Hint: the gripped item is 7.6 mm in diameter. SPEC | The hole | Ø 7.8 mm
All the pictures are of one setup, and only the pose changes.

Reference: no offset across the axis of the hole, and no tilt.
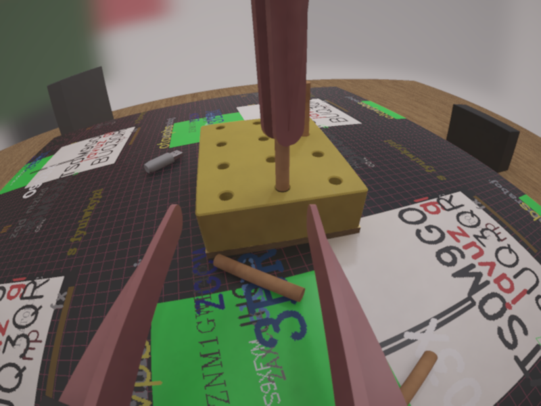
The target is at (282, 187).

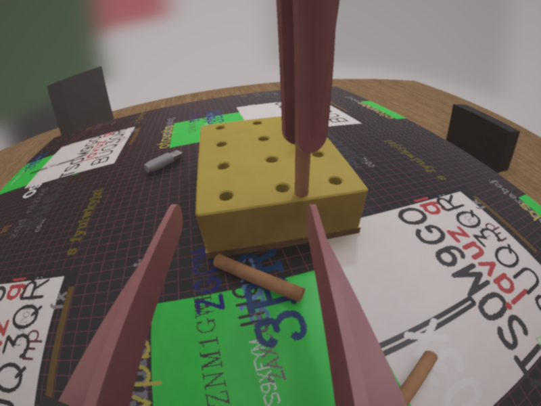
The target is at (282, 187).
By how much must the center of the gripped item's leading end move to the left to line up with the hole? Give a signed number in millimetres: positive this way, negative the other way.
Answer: 10.4
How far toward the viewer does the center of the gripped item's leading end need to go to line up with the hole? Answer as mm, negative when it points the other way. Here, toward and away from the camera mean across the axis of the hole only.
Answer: -5.0
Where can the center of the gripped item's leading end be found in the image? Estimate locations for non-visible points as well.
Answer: (301, 192)
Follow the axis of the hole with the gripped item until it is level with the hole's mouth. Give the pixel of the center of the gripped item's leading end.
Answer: (301, 193)

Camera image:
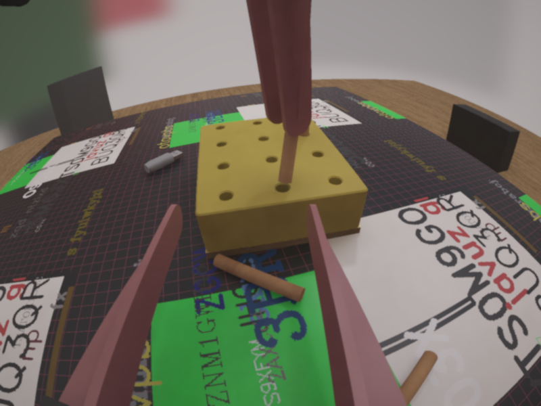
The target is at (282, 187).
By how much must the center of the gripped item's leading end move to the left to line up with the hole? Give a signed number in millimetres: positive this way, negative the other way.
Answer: 1.2
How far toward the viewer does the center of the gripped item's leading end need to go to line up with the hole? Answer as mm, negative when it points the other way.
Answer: 0.9
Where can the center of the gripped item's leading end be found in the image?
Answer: (284, 181)
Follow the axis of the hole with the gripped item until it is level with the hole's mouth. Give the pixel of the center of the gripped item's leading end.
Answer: (284, 186)

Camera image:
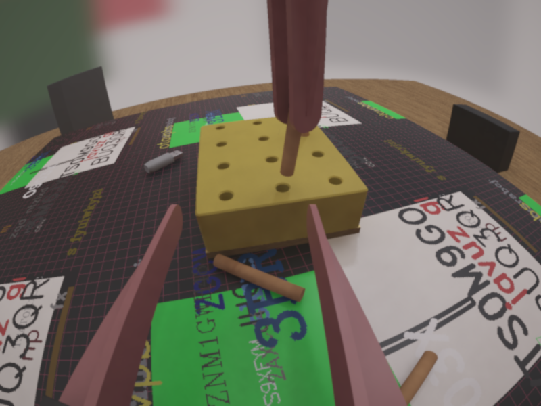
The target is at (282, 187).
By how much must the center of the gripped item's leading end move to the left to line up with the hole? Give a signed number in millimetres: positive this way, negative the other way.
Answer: 2.4
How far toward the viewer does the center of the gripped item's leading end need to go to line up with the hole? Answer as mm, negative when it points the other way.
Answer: 1.6
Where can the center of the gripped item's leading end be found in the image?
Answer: (286, 172)
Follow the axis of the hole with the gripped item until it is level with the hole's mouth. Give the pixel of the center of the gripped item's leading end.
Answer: (286, 185)

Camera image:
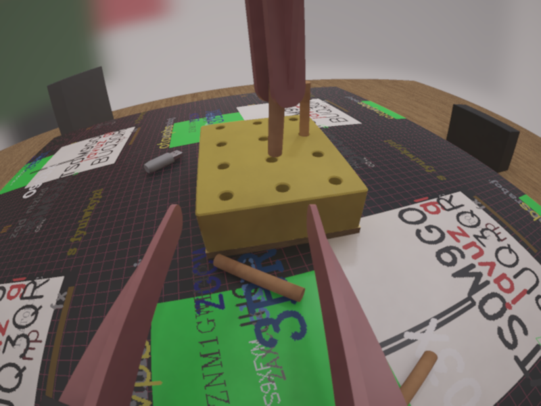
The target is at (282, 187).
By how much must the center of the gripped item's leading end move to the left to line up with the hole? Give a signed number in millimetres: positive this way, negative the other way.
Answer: -3.7
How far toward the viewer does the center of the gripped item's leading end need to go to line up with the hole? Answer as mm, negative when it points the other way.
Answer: 1.9
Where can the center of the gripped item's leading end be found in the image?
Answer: (274, 152)
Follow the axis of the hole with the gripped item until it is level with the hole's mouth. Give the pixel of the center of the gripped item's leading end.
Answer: (275, 185)

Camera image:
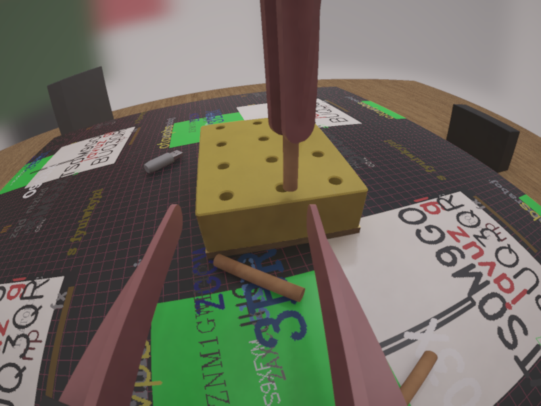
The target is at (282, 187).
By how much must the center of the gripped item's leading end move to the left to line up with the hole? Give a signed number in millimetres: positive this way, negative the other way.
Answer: 4.2
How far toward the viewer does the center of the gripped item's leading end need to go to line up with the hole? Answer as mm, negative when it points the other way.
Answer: -8.2
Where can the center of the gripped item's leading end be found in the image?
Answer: (290, 187)
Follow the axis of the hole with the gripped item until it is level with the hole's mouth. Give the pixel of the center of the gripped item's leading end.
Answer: (290, 196)

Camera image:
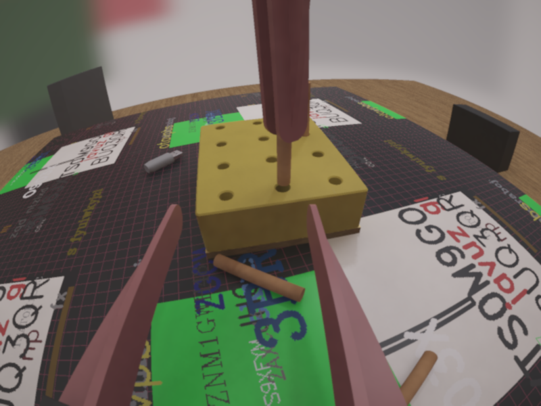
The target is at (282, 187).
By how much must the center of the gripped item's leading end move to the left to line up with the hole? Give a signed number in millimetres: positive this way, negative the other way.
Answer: 0.6
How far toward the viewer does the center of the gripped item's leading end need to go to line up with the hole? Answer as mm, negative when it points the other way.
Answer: 2.2
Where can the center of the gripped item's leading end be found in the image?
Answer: (283, 181)
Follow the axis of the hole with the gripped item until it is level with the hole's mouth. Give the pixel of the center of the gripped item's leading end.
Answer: (283, 184)

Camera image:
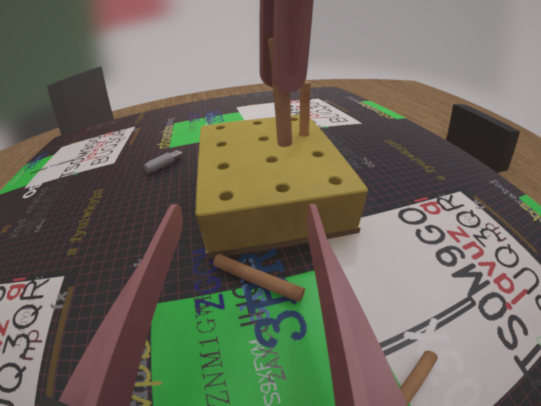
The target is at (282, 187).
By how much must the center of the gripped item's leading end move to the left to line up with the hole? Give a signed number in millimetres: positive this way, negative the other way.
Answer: 1.4
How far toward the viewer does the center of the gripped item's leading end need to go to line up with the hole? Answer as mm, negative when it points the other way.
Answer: 1.1
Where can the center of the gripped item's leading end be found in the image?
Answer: (285, 143)
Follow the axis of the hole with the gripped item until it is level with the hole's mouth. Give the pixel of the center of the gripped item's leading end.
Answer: (285, 186)
